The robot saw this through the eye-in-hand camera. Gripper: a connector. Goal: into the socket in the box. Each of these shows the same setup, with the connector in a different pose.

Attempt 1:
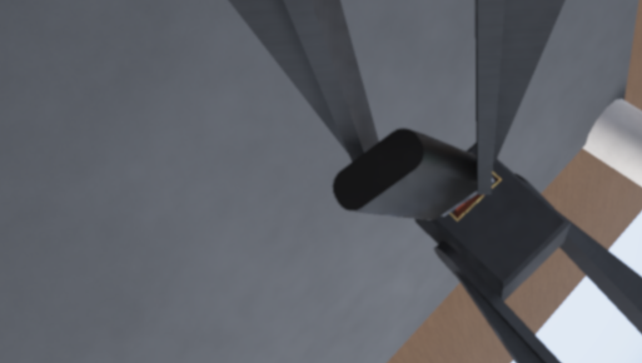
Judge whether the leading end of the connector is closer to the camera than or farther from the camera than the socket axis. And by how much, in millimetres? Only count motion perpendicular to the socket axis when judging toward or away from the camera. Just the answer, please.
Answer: 4.8 mm closer
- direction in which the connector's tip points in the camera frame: [0.39, 0.06, 0.92]

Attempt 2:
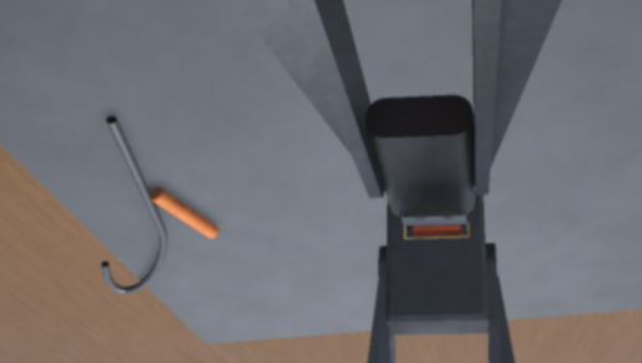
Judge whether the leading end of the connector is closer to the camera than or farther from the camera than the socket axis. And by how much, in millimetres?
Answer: 0.0 mm
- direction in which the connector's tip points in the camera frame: [0.09, 0.37, 0.92]

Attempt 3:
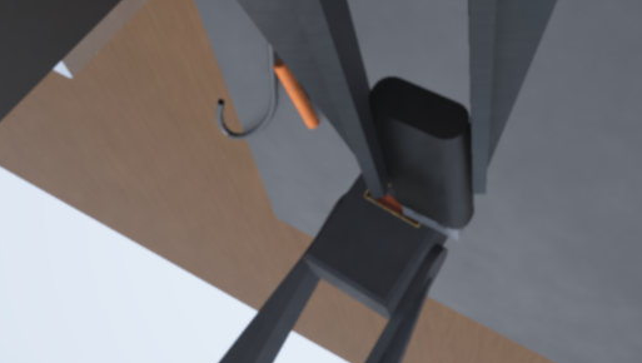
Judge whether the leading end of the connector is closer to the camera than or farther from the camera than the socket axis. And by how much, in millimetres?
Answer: 7.1 mm closer
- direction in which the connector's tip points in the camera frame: [0.10, 0.43, 0.90]

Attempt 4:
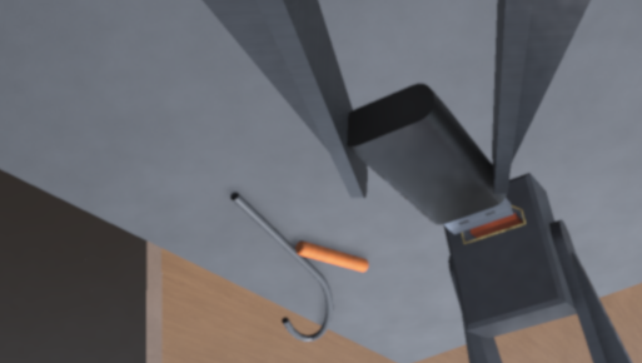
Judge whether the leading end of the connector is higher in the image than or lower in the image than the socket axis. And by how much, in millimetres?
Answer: 0.0 mm
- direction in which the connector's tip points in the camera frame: [0.44, 0.39, 0.81]

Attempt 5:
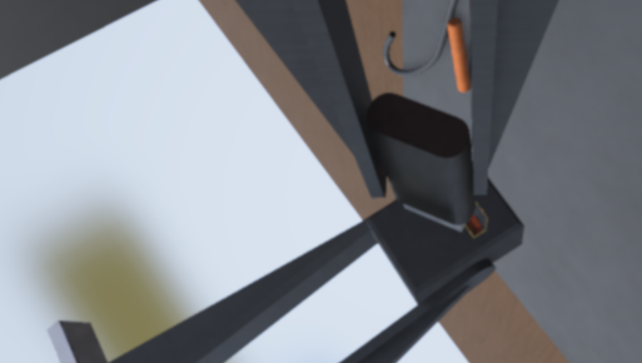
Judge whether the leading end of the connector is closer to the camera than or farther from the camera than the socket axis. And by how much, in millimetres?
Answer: 4.4 mm closer
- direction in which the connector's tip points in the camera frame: [0.11, 0.32, 0.94]

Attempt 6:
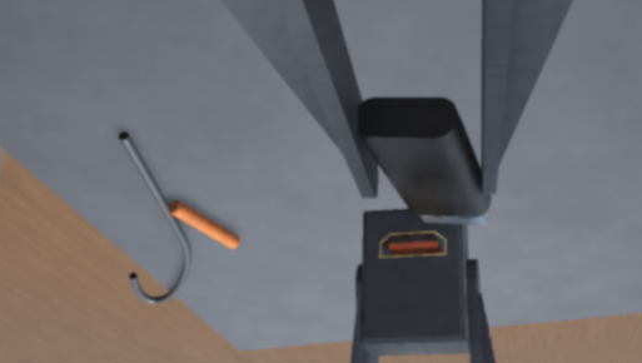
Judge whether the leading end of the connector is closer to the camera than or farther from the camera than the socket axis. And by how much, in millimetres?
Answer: 2.0 mm farther
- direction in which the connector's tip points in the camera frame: [0.25, 0.37, 0.89]

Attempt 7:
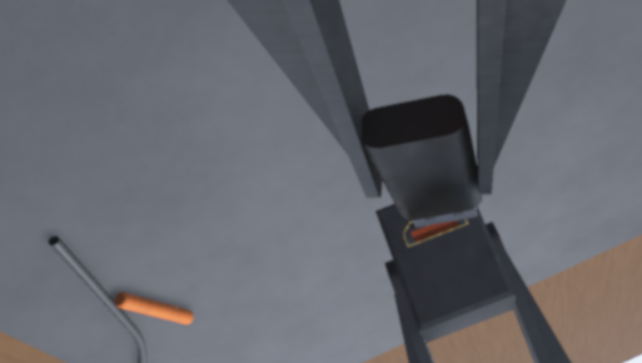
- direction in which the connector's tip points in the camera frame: [0.17, 0.34, 0.92]

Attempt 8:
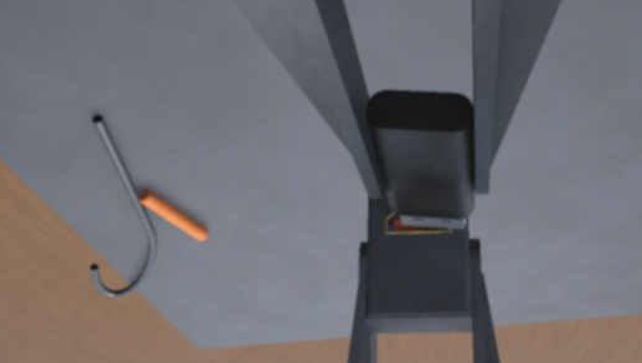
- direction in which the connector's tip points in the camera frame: [0.09, 0.41, 0.91]
